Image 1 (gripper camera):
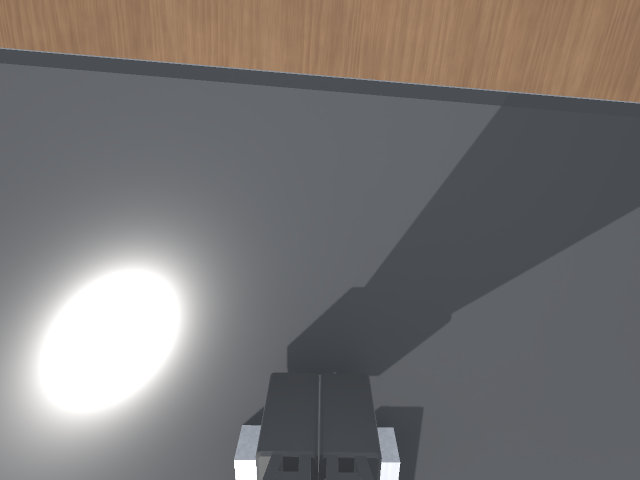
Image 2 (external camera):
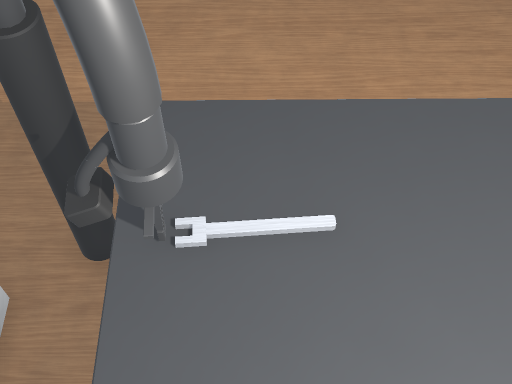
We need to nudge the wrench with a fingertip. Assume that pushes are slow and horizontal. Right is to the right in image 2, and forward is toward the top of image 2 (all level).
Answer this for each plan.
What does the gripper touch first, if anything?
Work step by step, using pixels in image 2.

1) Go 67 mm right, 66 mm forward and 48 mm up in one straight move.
Path of the gripper's tip: (162, 233) to (224, 157)
Height above the table: 4 mm to 52 mm
Nothing is in the way.
Answer: Nothing
